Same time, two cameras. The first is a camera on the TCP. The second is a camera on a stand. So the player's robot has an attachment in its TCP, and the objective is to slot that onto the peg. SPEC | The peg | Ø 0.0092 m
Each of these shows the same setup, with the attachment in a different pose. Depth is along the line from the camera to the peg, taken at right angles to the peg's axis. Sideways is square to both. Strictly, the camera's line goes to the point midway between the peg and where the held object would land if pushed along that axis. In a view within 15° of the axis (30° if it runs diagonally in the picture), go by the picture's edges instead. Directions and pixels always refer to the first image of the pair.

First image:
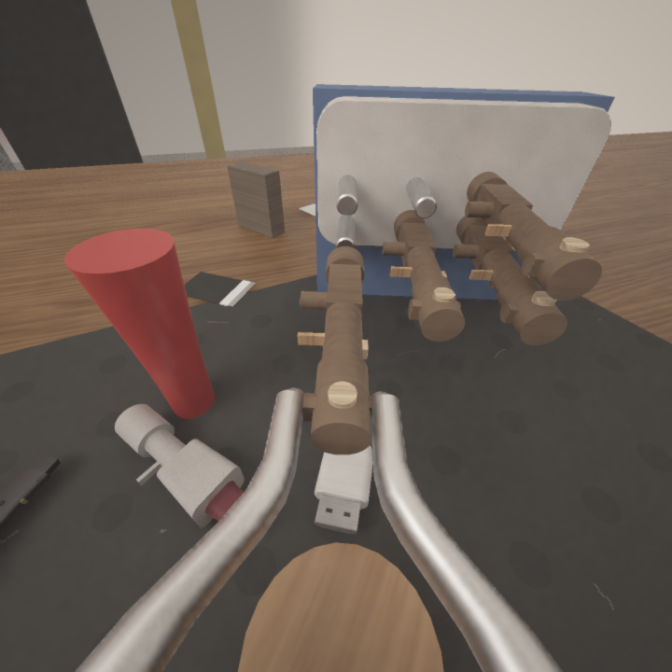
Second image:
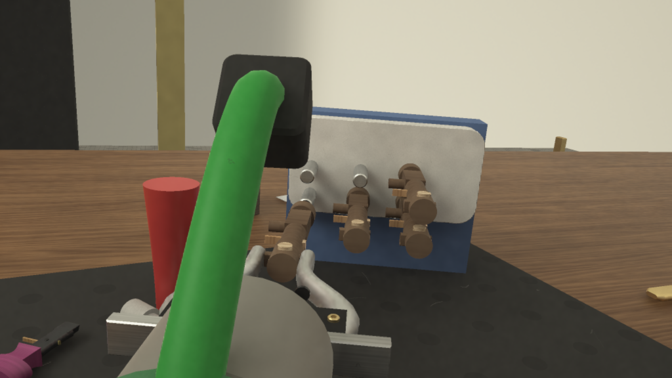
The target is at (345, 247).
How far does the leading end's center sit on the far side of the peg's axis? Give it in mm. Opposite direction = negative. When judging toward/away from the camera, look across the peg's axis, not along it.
0

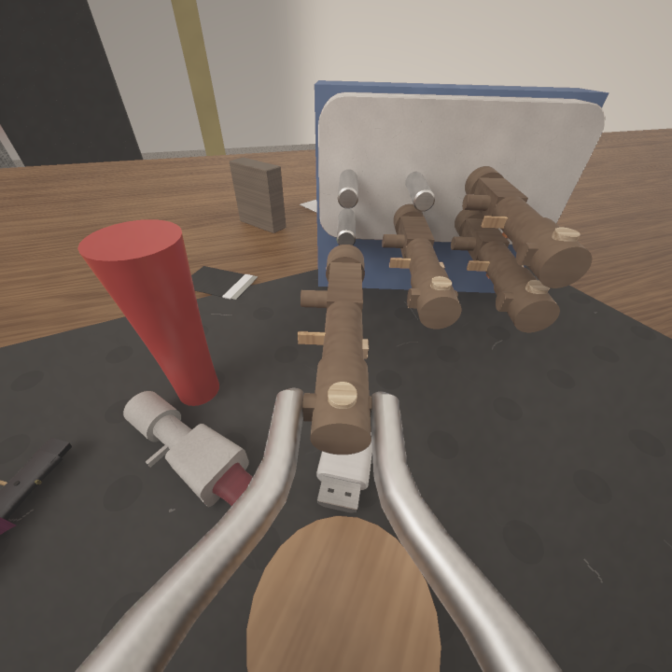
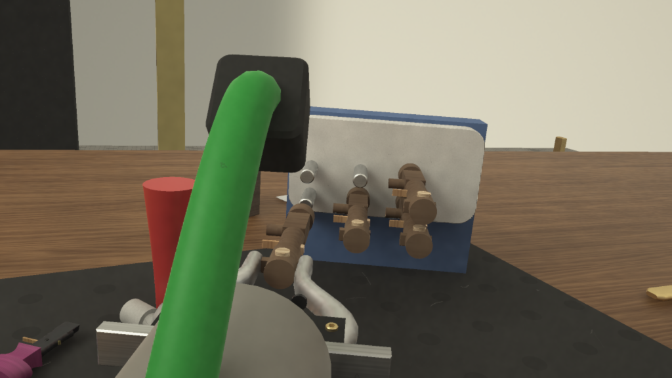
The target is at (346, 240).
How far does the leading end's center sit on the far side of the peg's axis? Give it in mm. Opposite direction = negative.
0

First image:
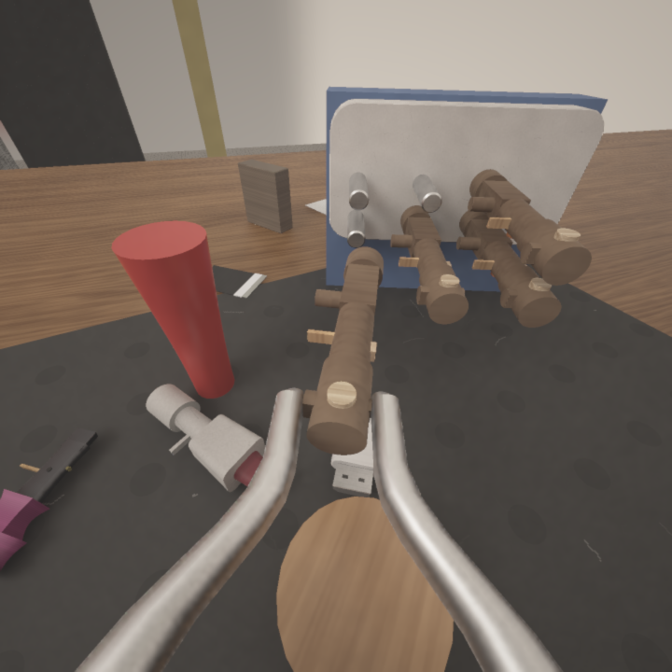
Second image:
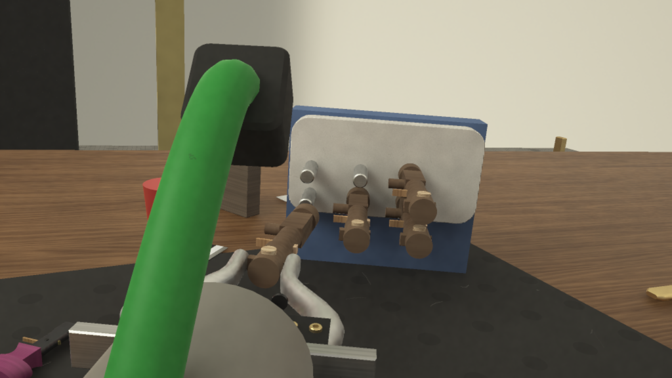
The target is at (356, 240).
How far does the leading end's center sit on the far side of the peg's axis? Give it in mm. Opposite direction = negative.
-2

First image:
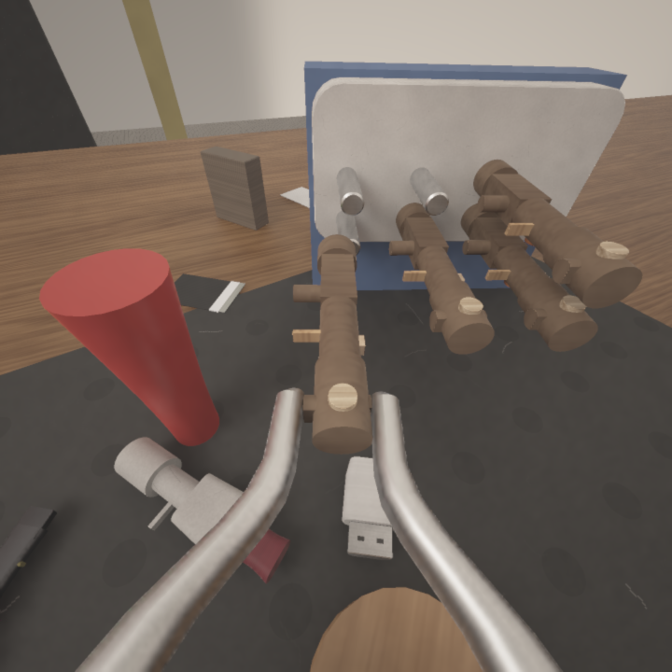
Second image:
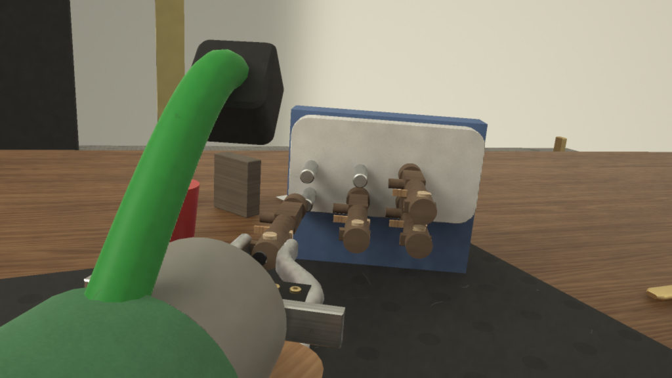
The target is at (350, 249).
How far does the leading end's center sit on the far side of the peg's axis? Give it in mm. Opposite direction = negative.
-2

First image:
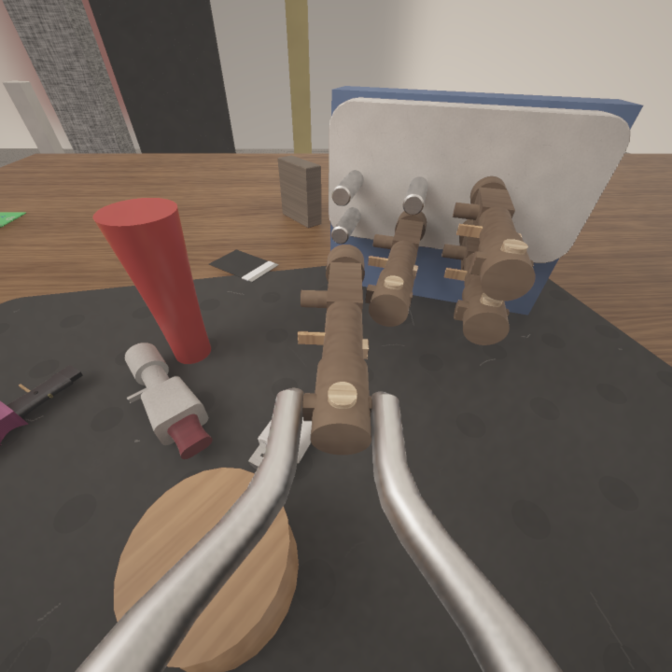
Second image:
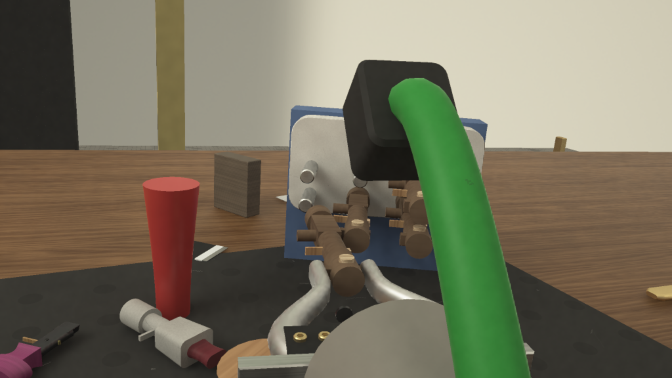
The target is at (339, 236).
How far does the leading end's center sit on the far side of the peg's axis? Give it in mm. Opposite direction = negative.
-7
